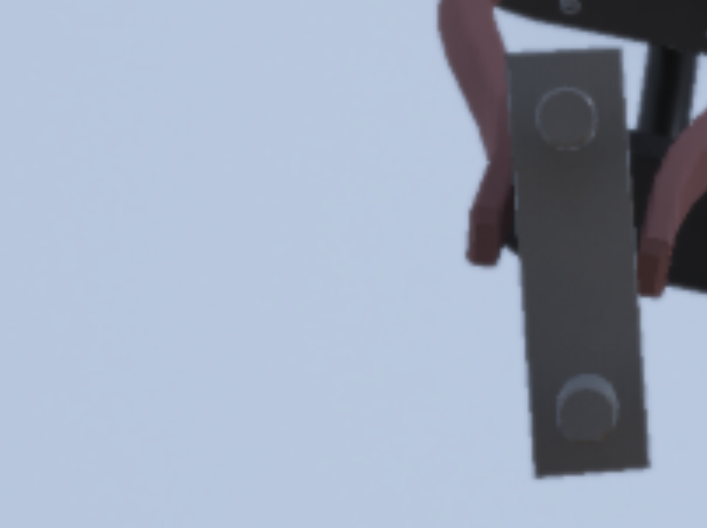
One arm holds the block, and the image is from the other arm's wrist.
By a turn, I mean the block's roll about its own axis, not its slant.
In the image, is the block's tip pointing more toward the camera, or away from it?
Toward
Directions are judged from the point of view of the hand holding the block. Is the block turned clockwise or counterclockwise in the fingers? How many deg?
Clockwise, 15°
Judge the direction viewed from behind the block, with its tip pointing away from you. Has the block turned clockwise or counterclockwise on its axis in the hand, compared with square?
Clockwise
